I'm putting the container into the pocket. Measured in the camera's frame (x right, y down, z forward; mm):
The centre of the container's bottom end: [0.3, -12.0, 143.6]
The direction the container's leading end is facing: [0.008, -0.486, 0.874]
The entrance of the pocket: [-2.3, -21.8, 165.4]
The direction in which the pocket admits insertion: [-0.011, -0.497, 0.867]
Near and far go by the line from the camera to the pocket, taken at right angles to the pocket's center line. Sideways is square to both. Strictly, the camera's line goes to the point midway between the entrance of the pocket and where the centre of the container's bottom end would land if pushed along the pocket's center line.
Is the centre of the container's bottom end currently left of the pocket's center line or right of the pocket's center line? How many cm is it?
right, 0.24 cm
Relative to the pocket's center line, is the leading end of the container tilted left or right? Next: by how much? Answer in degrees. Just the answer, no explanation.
right, 1.1°
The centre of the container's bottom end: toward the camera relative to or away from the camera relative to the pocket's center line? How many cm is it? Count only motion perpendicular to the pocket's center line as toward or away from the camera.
toward, 0.23 cm
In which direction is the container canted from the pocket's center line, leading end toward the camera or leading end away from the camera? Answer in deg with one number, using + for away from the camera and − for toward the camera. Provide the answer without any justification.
0.7
